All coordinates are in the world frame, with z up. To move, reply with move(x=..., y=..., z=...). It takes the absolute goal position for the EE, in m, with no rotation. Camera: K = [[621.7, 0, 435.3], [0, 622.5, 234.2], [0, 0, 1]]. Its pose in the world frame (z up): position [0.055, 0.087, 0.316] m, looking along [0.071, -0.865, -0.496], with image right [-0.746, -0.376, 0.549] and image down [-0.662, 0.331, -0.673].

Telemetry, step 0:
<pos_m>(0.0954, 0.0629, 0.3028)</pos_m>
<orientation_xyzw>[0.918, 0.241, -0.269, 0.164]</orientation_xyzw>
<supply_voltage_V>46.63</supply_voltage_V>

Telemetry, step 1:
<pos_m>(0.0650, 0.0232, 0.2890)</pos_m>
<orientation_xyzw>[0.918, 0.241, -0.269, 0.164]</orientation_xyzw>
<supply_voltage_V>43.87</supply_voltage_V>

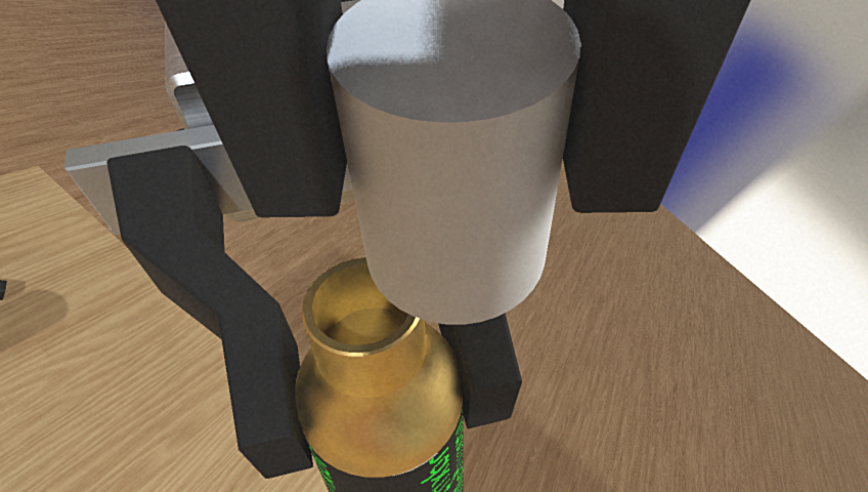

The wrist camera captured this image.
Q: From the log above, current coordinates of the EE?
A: (0.0650, 0.0232, 0.2890)
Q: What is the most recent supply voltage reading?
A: 43.87 V
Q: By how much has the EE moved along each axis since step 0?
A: (-0.0304, -0.0397, -0.0138)
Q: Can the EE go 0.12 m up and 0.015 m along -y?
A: move(x=0.0650, y=0.0082, z=0.4090)
